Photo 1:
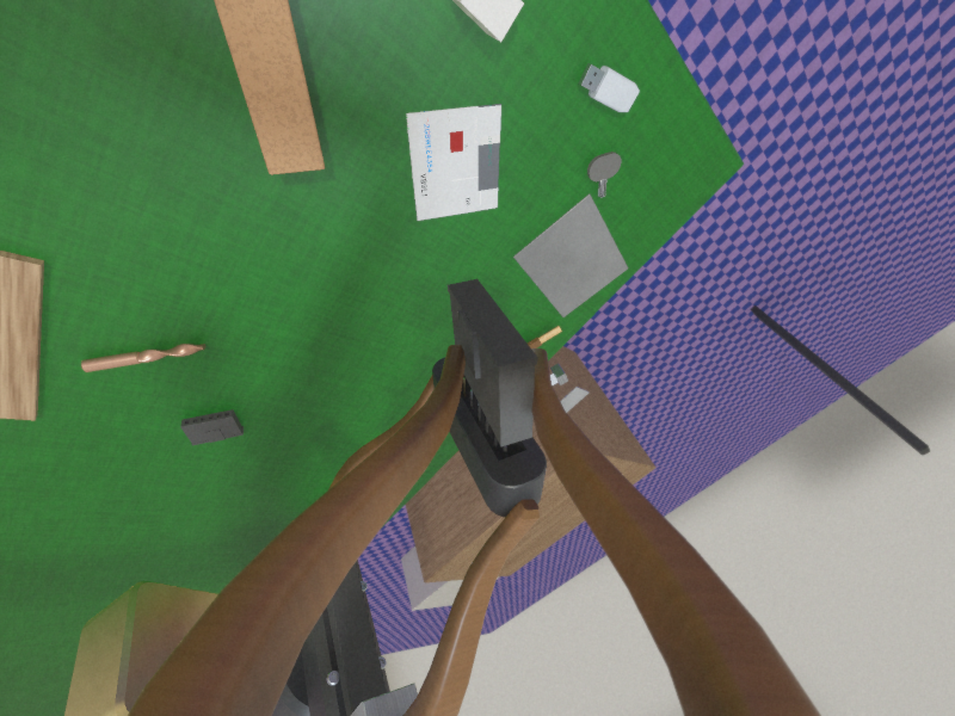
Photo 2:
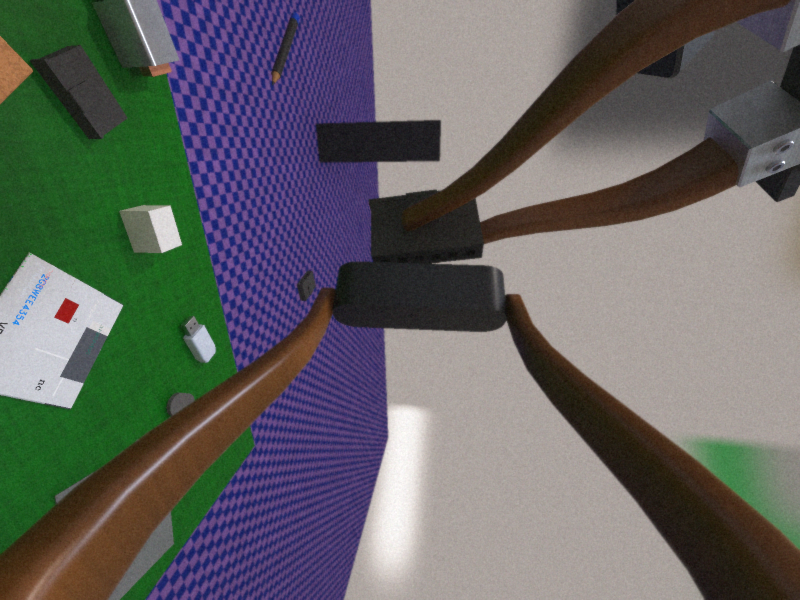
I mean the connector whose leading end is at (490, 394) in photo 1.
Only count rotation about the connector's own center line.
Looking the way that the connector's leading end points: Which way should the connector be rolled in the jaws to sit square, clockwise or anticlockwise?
clockwise

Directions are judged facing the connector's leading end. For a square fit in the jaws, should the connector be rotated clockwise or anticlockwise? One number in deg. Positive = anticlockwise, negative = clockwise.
22

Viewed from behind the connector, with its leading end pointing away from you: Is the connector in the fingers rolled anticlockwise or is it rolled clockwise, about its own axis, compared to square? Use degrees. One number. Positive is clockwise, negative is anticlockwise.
-22
